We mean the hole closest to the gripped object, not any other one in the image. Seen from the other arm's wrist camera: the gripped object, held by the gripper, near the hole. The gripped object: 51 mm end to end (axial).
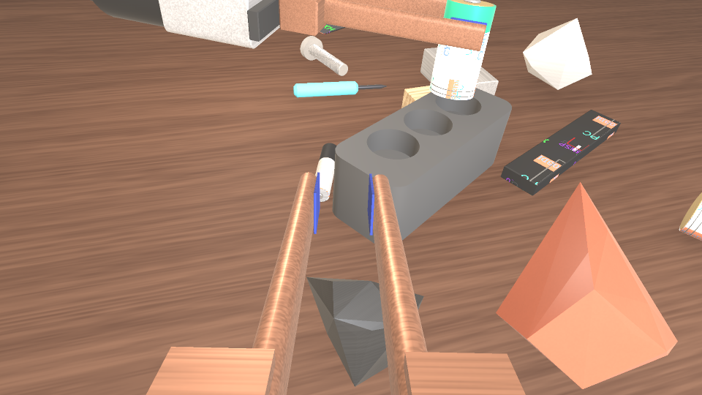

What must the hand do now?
Tilt the gripped object's rear end 10.0 degrees to the near side, pivoting on its bottom. Shift the gripped object 5.4 mm right and 3.0 mm to the near side. Then slide it straight in.
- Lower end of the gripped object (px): (451, 92)
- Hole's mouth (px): (458, 103)
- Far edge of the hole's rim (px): (460, 92)
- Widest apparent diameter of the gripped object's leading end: 44 px
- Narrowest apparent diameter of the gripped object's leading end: 13 px
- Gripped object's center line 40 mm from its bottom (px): (467, 21)
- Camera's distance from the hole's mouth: 27.9 cm
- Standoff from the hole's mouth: 4.1 mm
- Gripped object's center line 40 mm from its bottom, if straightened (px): (466, 24)
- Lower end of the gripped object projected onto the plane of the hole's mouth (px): (449, 99)
